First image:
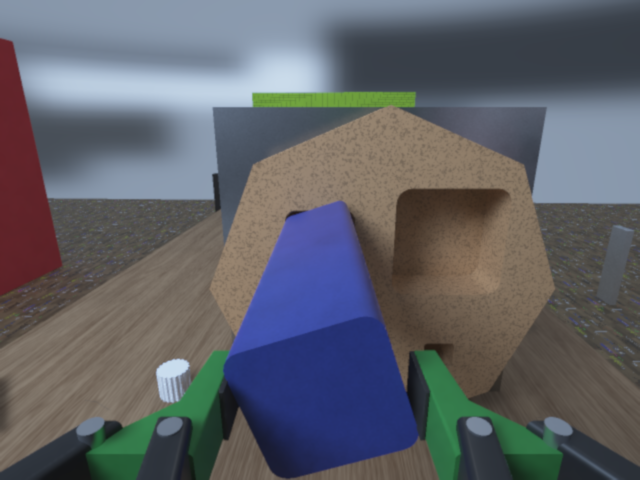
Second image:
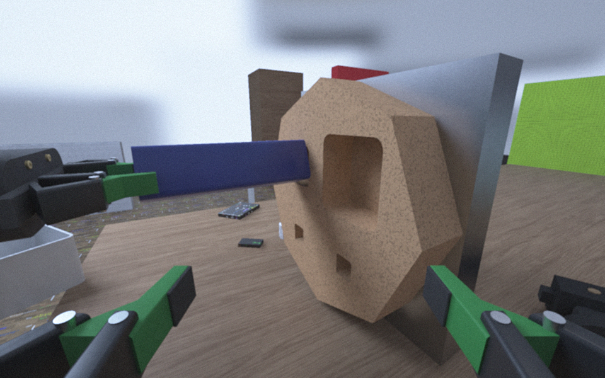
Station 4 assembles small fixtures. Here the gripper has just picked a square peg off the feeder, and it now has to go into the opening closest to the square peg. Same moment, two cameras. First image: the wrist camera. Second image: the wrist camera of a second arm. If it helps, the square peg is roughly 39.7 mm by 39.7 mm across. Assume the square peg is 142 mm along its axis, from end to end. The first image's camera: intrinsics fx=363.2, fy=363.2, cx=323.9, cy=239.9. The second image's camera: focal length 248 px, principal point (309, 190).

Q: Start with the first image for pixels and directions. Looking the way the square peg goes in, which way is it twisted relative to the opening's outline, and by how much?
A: Counterclockwise, 18.4°
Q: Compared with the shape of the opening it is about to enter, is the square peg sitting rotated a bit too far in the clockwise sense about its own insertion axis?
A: No
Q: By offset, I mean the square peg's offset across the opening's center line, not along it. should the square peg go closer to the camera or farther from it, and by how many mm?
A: farther from the camera, 4 mm
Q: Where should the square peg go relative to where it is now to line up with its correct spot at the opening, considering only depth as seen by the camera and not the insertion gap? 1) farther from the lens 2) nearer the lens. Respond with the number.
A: 1
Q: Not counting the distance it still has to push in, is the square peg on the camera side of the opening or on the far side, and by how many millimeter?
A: On the camera side, 4 mm.
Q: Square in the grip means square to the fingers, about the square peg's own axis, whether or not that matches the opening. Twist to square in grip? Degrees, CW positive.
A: +18.4°
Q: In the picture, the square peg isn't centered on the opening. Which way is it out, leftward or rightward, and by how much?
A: Rightward, 2 mm
